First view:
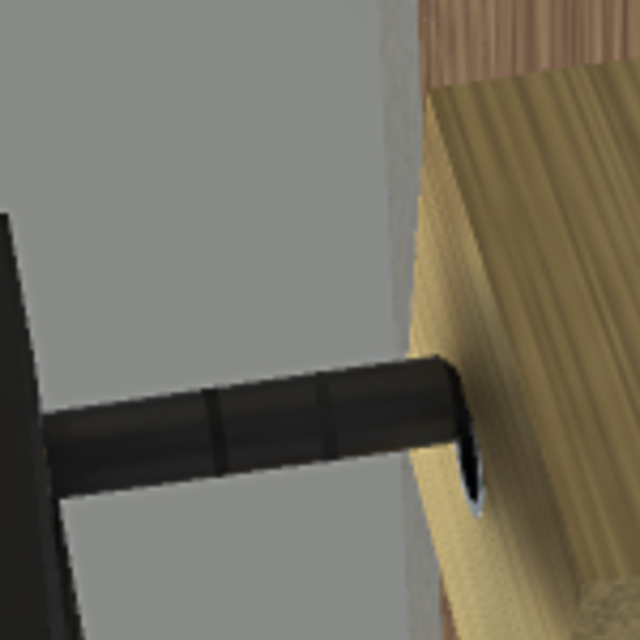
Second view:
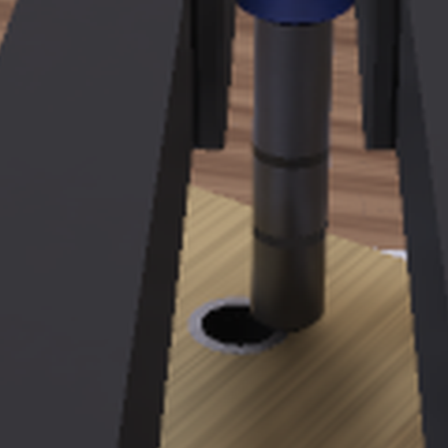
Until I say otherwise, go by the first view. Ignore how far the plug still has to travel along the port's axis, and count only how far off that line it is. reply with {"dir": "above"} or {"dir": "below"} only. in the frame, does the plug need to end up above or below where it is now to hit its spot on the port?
{"dir": "below"}
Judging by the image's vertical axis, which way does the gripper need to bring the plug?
Down
